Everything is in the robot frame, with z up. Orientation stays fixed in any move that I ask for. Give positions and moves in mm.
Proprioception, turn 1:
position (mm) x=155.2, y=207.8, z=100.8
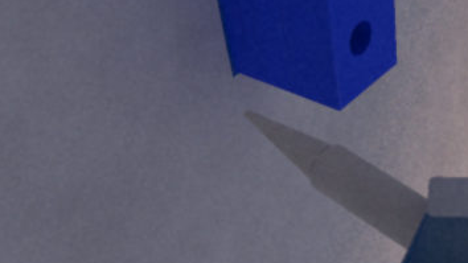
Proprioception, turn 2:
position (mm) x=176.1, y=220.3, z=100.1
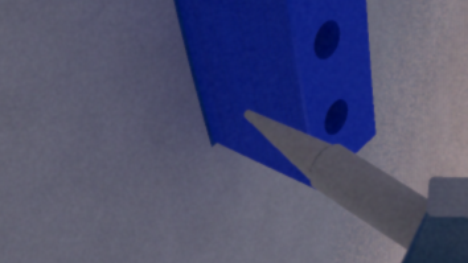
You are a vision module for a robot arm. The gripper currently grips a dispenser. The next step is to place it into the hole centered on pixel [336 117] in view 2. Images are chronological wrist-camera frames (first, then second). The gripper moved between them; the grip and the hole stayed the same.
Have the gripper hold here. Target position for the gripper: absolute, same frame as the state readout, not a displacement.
x=176.1, y=220.3, z=100.1

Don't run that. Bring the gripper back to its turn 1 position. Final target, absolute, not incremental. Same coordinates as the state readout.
x=155.2, y=207.8, z=100.8
